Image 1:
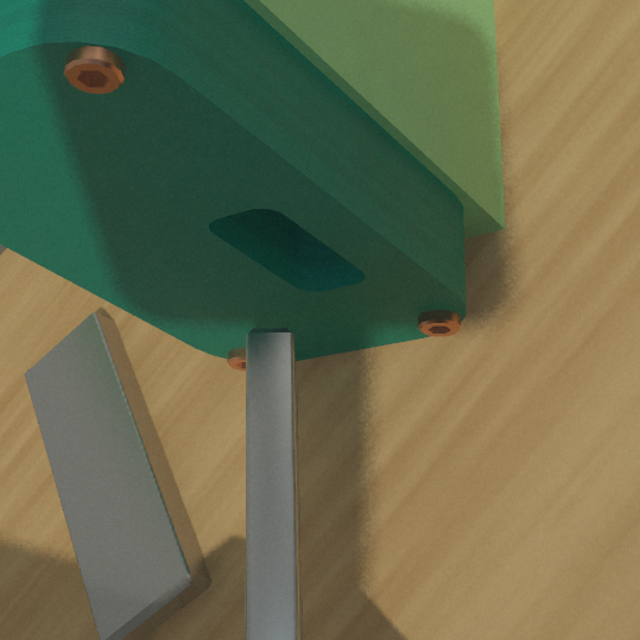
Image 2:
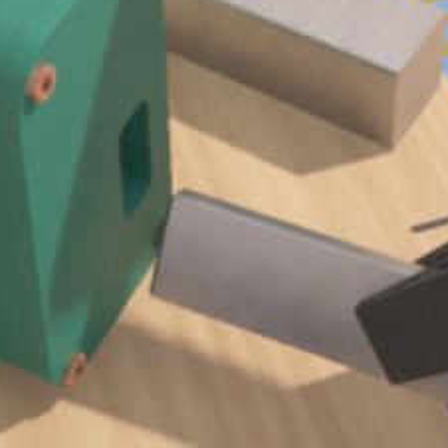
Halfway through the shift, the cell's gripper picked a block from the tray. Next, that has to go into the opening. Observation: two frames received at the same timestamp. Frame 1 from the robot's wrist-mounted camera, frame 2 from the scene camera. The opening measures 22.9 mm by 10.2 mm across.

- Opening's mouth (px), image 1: (289, 253)
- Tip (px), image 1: (272, 353)
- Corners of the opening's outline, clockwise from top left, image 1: (198, 224), (269, 204), (374, 280), (306, 294)
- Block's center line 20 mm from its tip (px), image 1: (274, 513)
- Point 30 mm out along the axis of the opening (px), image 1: (275, 501)
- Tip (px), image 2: (163, 240)
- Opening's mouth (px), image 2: (135, 160)
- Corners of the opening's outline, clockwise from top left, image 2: (147, 93), (152, 185), (124, 226), (117, 134)
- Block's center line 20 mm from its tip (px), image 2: (273, 278)
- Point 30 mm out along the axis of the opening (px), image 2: (295, 220)
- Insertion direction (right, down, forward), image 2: [-0.89, -0.26, 0.37]
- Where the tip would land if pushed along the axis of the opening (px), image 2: (116, 222)
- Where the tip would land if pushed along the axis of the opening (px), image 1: (276, 288)
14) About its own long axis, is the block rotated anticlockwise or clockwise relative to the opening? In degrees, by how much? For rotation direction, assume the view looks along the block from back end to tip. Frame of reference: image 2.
32.4° clockwise
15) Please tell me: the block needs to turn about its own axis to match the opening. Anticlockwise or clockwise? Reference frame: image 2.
Anticlockwise
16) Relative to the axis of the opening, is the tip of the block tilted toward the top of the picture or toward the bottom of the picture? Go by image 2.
Down
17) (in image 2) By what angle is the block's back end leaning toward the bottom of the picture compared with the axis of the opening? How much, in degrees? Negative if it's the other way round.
-2.2
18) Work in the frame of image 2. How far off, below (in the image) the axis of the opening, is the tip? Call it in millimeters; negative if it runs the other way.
+10.7
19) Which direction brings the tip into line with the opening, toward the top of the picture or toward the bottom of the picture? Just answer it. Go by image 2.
Up
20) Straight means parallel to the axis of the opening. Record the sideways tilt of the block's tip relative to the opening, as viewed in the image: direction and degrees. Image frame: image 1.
Left, 3.8°
